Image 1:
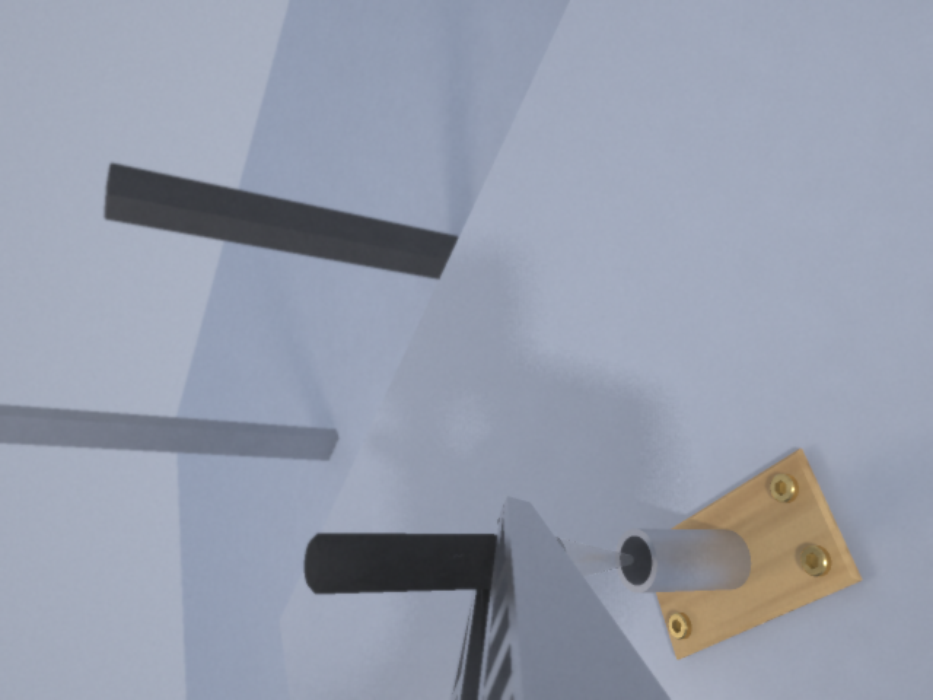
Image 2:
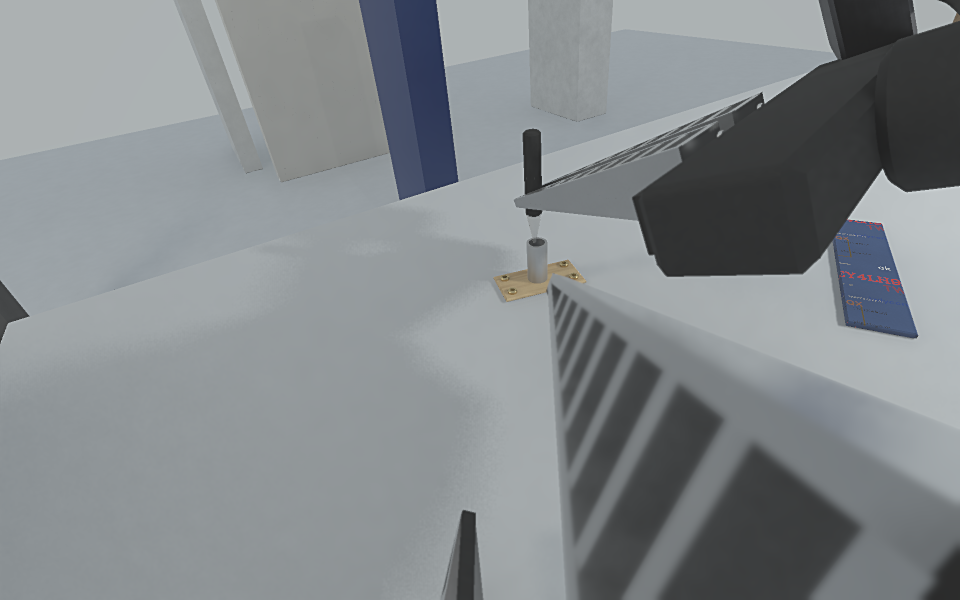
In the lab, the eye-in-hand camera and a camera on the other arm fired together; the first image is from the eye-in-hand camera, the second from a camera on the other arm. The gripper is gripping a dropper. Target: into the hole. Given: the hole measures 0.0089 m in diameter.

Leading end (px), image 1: (630,559)
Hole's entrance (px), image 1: (635,560)
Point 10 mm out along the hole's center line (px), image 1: (592,560)
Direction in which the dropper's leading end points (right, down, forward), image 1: [0.87, 0.12, 0.47]
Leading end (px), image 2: (534,242)
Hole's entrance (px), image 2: (536,242)
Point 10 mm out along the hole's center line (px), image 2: (536,226)
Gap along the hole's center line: 0.2 mm
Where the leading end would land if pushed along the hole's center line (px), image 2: (534,242)
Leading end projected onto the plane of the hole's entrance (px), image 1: (631,559)
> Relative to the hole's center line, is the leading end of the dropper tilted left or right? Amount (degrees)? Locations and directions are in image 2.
0°
